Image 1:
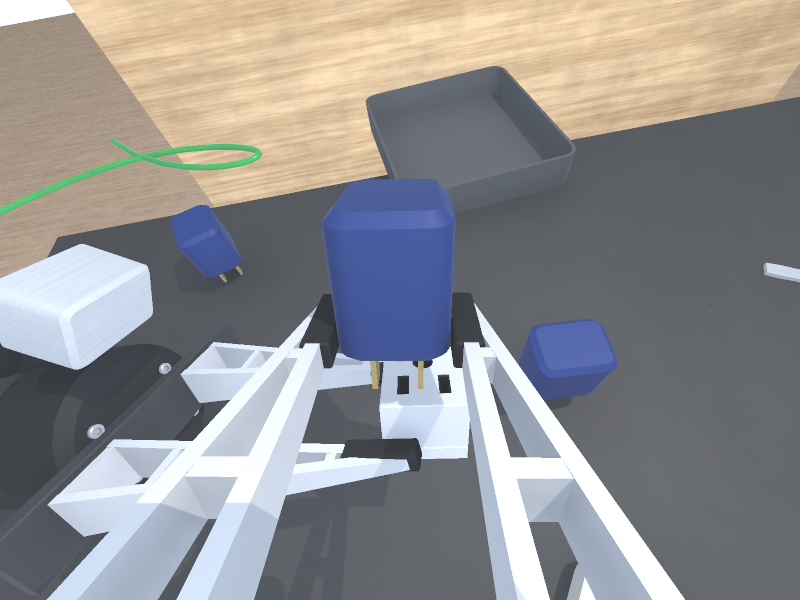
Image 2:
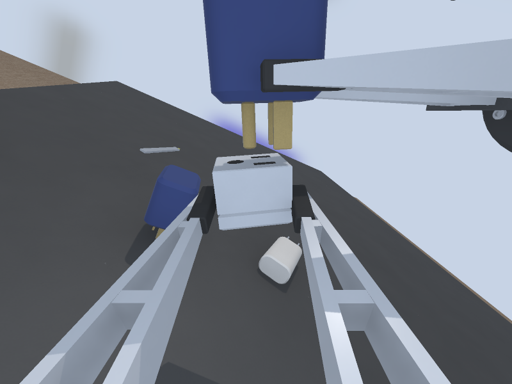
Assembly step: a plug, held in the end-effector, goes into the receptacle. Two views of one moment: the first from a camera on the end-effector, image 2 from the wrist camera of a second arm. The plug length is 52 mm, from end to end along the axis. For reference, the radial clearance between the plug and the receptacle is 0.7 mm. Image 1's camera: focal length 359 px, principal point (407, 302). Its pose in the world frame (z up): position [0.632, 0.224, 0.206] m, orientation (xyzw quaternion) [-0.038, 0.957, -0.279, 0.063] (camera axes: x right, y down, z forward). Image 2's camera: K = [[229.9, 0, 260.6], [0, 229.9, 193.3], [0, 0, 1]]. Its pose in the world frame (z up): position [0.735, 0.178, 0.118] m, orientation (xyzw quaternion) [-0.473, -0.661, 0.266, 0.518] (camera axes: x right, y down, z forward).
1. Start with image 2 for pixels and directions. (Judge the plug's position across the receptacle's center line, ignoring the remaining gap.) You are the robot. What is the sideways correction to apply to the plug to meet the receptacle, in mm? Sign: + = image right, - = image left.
-6.4 mm

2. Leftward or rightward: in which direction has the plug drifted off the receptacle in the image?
Rightward

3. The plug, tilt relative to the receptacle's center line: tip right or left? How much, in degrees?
1° left

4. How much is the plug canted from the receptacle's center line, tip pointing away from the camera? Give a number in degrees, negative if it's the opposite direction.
-1

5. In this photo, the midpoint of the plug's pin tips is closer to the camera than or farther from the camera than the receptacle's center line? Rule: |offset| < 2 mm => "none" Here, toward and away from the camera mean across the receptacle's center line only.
closer

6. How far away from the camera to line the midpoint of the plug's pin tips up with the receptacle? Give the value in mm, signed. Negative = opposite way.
6.6

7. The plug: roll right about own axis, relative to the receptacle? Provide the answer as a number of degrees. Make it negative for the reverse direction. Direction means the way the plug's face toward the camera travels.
-1

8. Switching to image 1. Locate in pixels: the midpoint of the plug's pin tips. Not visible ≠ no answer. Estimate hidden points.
(399, 370)

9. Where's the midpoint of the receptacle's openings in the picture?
(423, 373)

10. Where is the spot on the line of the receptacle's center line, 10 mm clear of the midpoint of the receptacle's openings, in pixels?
(422, 347)

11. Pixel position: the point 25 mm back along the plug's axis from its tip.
(396, 297)

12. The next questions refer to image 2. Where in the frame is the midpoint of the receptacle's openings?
(249, 160)

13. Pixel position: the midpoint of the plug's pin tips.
(265, 147)

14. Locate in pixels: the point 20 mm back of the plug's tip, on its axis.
(264, 88)

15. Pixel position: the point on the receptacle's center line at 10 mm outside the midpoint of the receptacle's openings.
(248, 135)

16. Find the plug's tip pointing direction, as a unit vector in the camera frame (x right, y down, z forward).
[0.03, 0.94, 0.34]

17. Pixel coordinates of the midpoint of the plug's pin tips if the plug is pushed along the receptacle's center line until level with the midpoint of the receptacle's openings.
(266, 163)

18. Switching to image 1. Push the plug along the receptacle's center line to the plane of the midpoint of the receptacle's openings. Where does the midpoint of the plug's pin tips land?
(400, 385)
